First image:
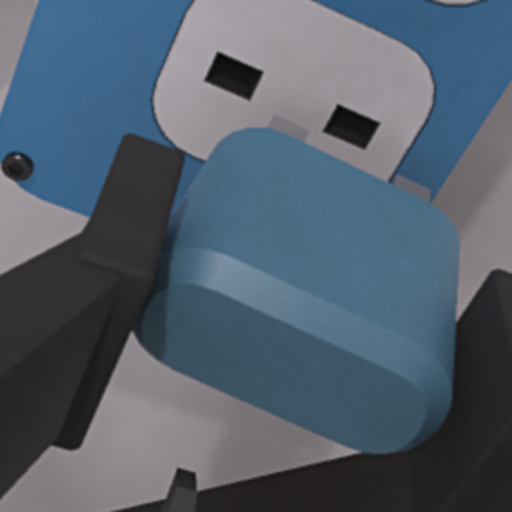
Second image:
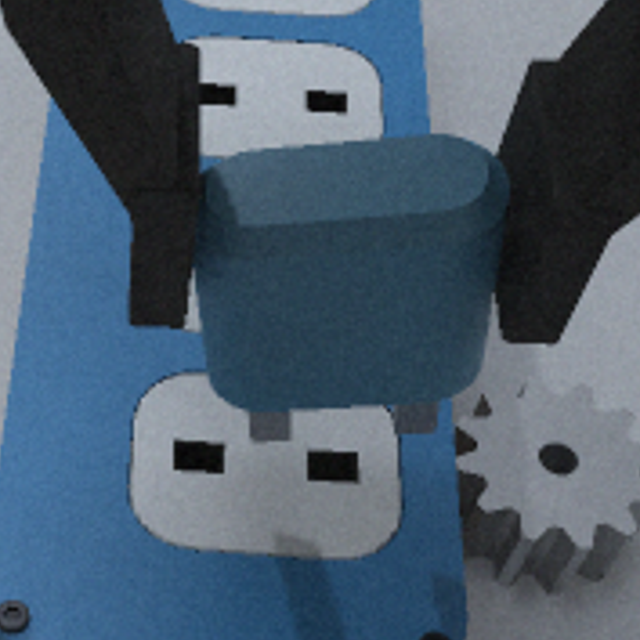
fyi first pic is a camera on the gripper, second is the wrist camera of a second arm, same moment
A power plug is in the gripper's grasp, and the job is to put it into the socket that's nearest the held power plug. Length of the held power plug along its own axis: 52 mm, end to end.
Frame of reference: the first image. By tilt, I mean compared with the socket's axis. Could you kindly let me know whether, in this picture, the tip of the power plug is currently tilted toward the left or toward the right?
The tip is tilted toward the right.

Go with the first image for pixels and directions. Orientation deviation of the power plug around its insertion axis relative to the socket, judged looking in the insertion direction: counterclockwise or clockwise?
counterclockwise

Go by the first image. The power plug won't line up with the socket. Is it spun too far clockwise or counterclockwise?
It's spun 2° too far counterclockwise.

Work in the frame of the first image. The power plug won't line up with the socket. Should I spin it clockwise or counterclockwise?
Spin it 2° clockwise.

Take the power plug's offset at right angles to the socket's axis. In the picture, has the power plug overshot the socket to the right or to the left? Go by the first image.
It has overshot to the right.

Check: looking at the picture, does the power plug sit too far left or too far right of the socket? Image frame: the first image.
Too far right

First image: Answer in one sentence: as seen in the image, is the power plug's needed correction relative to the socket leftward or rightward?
Its needed correction is leftward.

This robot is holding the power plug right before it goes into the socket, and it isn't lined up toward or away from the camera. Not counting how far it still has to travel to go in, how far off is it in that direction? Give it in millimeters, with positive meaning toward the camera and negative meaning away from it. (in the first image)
-4.8 mm

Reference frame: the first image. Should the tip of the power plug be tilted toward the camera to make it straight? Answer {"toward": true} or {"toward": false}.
{"toward": true}
